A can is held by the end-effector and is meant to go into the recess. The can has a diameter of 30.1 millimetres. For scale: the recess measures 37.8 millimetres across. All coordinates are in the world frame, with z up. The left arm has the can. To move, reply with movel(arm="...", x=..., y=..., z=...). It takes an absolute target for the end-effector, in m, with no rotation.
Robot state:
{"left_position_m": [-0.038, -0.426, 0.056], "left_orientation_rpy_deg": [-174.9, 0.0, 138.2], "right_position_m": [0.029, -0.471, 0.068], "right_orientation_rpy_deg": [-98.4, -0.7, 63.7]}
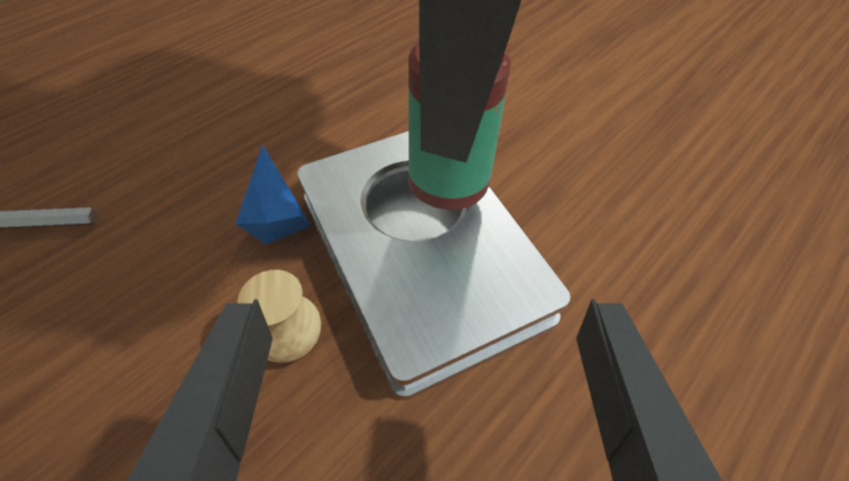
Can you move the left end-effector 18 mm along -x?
movel(arm="left", x=-0.056, y=-0.426, z=0.056)

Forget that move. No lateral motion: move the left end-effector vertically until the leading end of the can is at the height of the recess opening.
movel(arm="left", x=-0.038, y=-0.426, z=0.049)
